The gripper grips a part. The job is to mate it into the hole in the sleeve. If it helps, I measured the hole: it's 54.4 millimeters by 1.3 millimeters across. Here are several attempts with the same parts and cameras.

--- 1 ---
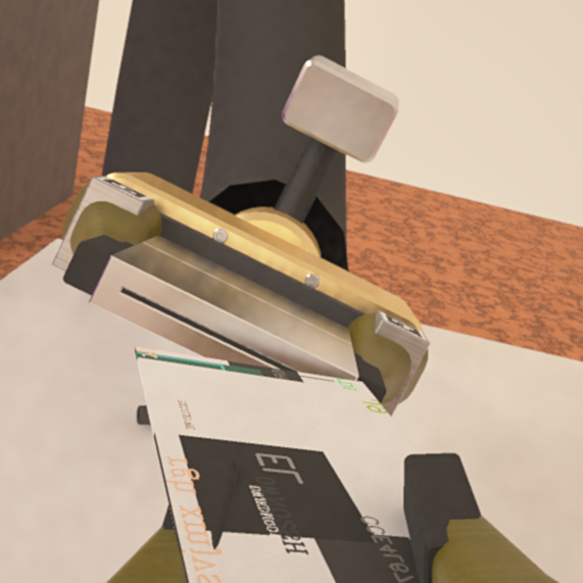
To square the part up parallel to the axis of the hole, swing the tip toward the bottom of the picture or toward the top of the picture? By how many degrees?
9.8° down
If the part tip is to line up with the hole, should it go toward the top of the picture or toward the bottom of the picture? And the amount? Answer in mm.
3.7 mm up
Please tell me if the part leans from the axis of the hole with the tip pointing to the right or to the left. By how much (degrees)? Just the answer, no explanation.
16.7° left
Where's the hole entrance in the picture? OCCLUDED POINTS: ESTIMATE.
(224, 340)
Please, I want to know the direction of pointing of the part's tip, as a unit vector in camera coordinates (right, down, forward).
[-0.32, -0.29, 0.90]

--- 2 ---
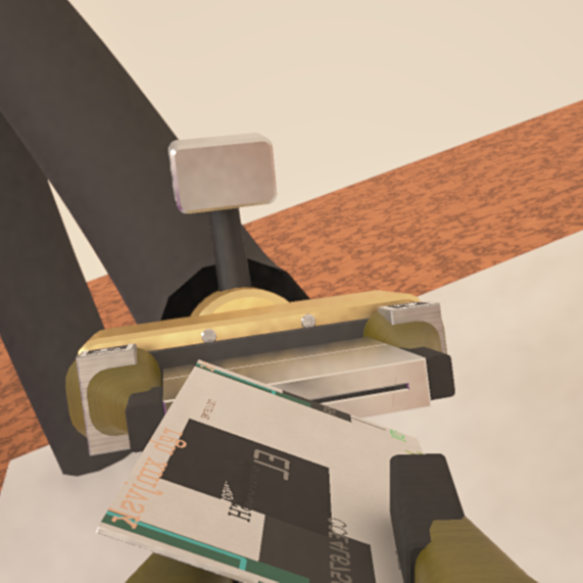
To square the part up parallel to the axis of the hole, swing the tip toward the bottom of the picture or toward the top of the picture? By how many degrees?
6.6° down
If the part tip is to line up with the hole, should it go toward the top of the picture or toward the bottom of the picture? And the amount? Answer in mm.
2.7 mm down
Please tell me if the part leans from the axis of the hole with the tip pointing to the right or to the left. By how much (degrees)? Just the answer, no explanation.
10.5° right
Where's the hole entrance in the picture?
(302, 404)
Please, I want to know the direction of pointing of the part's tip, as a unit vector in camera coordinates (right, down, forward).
[-0.03, -0.13, 0.99]
